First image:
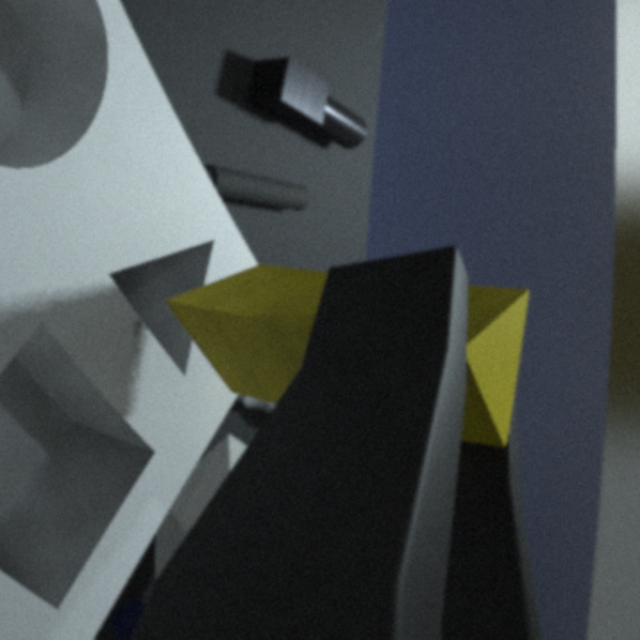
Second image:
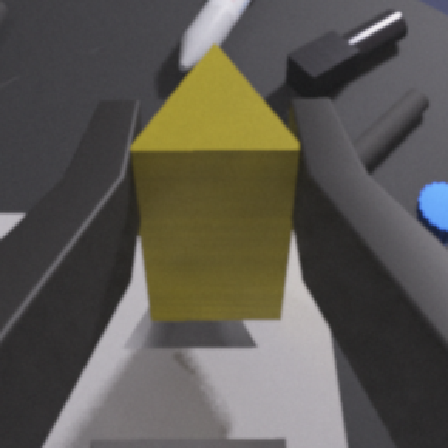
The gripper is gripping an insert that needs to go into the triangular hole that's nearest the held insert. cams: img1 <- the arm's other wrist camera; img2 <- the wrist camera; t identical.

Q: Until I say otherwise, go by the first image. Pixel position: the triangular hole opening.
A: (171, 297)
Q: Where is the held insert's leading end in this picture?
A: (220, 319)
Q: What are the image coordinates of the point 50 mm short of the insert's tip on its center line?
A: (439, 355)
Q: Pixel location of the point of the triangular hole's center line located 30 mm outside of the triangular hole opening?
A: (283, 314)
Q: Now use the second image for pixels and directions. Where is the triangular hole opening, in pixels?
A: (191, 307)
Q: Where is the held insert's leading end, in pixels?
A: (215, 282)
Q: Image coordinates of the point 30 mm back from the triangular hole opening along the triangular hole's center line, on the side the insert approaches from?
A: (186, 238)
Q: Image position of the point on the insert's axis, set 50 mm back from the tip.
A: (215, 150)
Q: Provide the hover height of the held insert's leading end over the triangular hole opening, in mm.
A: 10 mm
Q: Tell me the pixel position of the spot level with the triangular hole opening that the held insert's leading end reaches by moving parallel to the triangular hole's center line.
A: (215, 304)
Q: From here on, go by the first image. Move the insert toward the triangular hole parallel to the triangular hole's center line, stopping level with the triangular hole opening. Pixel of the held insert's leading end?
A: (186, 313)
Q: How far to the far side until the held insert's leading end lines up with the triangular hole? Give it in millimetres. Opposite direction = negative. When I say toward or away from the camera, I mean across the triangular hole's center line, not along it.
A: -5
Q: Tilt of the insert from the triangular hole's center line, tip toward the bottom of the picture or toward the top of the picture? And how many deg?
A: up, 1°
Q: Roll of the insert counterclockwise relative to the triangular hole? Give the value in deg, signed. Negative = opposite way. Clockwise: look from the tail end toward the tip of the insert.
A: 0
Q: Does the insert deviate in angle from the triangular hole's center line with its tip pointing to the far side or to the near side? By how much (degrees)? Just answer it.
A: 0°
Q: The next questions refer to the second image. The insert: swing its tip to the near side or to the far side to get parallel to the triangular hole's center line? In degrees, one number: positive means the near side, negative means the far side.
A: 1
